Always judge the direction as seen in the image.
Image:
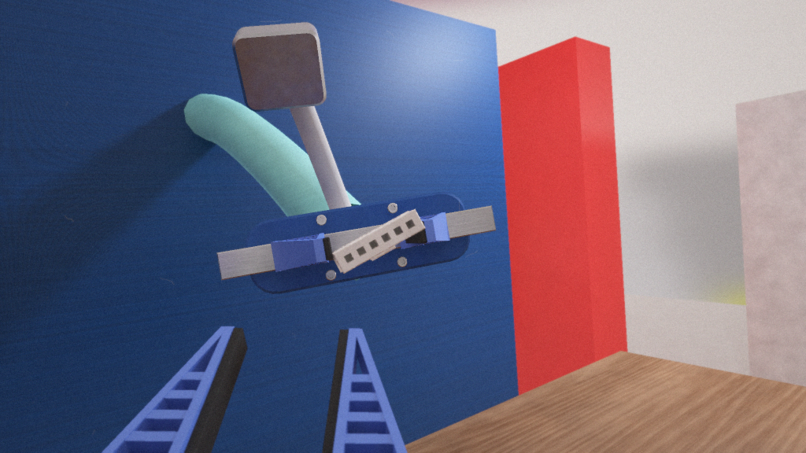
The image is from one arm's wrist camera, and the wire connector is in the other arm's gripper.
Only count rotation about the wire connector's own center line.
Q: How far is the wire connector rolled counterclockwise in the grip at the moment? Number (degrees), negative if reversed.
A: 19
